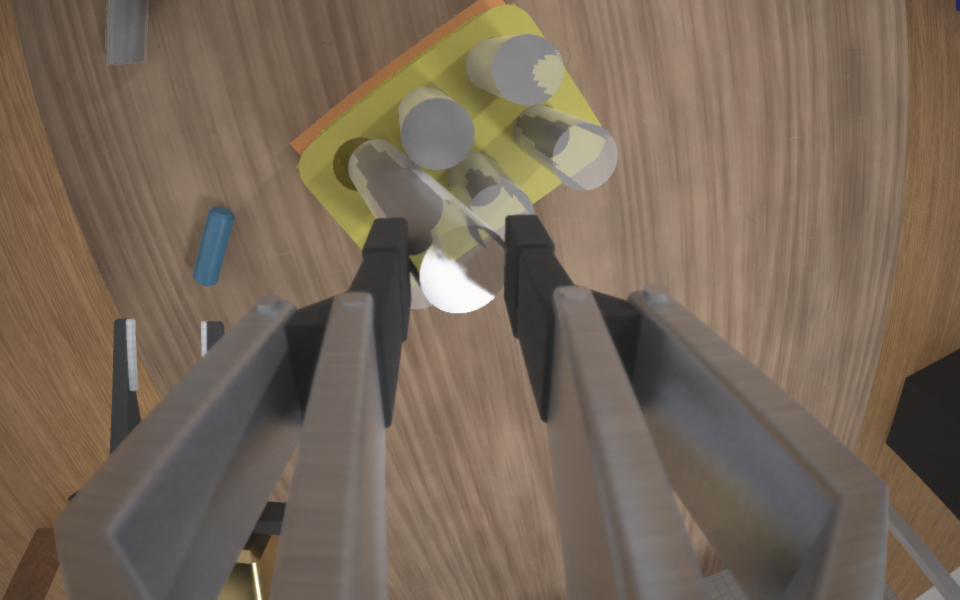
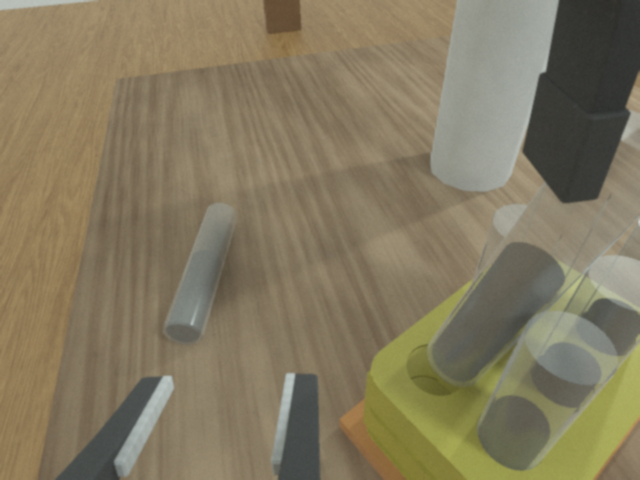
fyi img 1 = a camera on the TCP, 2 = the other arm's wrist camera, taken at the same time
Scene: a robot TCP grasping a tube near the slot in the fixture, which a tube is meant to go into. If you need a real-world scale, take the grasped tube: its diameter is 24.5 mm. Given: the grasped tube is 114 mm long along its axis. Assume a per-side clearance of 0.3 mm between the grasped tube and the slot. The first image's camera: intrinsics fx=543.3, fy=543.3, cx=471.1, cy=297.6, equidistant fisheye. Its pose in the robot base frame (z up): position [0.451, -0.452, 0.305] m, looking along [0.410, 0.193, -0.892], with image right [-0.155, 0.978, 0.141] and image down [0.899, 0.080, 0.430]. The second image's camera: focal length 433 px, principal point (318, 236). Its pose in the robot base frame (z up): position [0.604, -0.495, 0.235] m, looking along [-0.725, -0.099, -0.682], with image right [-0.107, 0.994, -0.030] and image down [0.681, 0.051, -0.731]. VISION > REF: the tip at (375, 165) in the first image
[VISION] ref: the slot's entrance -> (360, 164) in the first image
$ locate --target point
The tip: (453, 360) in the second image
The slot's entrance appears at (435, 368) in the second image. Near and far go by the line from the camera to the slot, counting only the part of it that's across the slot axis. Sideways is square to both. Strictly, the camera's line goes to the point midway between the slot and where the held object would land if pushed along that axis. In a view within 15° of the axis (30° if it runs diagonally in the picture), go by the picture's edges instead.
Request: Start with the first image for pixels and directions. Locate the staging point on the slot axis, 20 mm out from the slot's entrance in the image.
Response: (357, 174)
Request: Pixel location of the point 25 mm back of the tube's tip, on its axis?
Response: (387, 180)
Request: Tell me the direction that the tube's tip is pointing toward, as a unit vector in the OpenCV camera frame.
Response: [-0.36, -0.45, 0.82]
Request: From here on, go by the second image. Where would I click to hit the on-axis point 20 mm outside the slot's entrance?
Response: (443, 342)
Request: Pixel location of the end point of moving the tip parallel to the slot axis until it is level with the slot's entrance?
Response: (451, 367)
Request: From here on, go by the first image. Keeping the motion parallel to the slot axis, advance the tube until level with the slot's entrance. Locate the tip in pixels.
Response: (375, 163)
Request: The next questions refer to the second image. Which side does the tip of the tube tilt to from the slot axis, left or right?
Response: left
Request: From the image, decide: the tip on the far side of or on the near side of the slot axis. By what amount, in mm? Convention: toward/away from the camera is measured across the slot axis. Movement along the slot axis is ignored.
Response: 4 mm to the far side
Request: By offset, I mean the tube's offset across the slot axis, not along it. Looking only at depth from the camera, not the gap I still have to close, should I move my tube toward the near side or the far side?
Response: Toward the near side.
